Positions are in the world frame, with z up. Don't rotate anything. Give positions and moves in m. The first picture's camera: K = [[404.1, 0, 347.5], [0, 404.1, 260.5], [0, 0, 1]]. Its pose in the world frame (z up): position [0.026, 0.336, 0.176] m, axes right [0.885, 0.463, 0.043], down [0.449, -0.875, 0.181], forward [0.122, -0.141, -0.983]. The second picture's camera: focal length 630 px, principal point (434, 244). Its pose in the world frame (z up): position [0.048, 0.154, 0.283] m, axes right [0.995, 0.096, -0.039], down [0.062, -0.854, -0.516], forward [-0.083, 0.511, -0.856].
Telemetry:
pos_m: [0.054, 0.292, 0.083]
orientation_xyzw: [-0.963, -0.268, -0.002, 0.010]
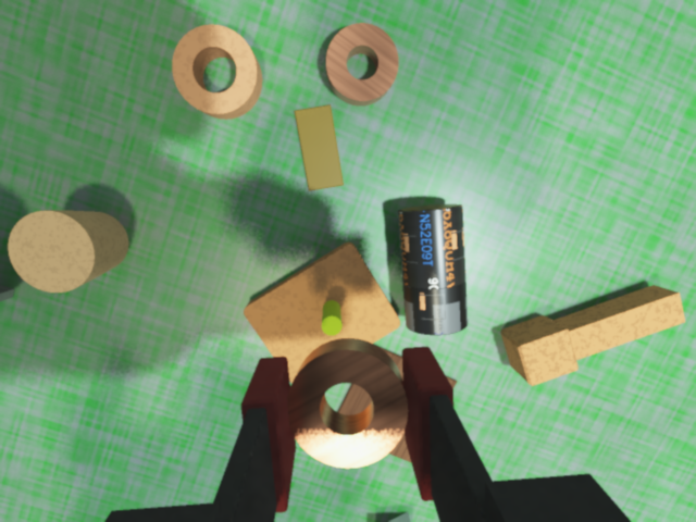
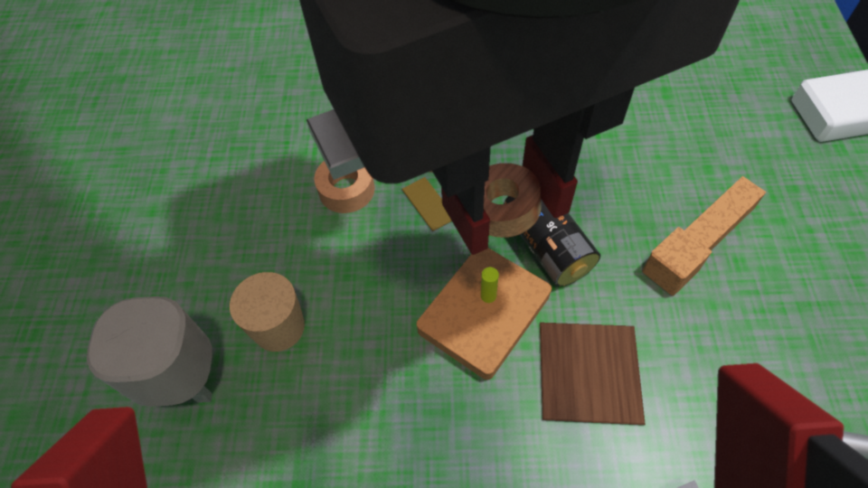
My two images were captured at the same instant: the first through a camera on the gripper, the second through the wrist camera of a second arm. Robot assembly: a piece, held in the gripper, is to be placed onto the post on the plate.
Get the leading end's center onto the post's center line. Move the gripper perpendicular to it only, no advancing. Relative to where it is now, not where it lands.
[-0.004, -0.002, 0.000]

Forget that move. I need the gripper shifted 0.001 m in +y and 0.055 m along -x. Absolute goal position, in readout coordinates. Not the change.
[-0.001, 0.293, 0.083]
